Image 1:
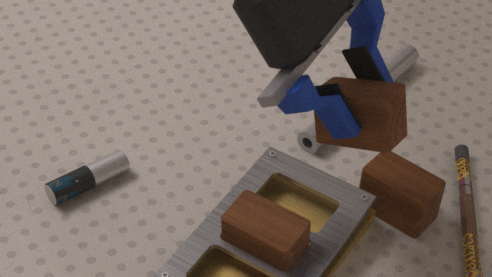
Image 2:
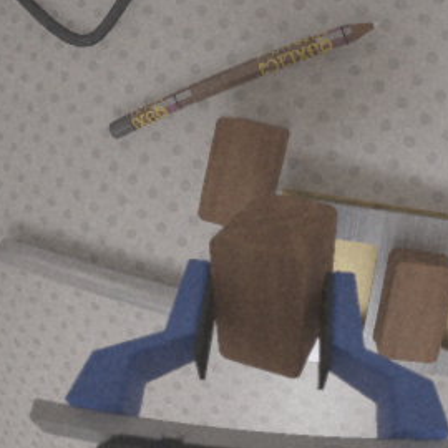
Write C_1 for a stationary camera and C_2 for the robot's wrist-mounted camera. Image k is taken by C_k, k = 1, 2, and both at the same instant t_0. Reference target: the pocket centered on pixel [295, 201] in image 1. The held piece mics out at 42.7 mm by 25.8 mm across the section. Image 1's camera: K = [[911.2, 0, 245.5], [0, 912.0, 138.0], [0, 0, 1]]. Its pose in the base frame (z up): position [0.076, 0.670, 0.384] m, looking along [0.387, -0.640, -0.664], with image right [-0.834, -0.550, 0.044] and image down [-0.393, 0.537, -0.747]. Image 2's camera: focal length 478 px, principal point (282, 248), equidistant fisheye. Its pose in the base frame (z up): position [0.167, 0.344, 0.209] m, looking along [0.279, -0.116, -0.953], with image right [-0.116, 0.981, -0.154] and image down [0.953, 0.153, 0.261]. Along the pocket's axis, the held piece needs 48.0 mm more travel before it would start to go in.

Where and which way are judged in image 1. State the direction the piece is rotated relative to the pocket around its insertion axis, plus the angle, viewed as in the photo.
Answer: counterclockwise, 2°
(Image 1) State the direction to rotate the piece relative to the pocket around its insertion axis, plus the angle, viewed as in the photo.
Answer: clockwise, 2°
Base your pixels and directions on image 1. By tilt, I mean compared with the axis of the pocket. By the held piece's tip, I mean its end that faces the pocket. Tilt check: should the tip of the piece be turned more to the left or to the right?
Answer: left
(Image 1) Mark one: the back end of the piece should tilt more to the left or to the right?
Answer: right
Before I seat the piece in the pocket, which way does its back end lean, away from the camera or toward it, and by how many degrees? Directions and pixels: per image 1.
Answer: Away from the camera, by 22 degrees.
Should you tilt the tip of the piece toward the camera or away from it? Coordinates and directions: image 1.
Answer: away
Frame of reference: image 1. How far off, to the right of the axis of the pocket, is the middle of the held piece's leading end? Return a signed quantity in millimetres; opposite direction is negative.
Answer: 32.4
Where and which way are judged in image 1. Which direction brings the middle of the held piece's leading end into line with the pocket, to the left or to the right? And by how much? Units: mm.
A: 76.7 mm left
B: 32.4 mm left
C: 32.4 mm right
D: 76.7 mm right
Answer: B
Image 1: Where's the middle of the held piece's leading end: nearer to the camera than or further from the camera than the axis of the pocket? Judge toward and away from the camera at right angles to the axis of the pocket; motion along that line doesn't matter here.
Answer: Further
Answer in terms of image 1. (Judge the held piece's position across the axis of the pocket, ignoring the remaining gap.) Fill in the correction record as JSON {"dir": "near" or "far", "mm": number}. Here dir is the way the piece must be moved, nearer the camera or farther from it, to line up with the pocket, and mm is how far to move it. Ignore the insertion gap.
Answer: {"dir": "near", "mm": 6.5}
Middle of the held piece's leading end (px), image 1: (361, 138)
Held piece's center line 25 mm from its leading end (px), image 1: (358, 94)
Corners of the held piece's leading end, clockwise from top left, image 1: (315, 142), (337, 125), (408, 134), (388, 153)
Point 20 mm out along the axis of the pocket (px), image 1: (296, 177)
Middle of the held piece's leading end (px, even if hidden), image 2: (293, 258)
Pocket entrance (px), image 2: (339, 291)
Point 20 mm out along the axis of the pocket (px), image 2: (341, 309)
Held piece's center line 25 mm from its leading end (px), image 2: (261, 307)
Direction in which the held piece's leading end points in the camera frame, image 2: [0.36, -0.50, 0.79]
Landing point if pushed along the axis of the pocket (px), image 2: (299, 224)
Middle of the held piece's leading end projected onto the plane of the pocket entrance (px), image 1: (353, 198)
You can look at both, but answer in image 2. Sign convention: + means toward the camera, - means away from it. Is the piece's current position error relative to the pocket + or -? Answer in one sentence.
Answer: The error is +.
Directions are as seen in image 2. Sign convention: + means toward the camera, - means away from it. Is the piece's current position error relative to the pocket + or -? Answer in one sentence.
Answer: The error is +.
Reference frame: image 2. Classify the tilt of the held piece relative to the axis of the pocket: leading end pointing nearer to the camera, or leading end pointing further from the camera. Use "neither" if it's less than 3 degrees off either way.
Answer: Nearer
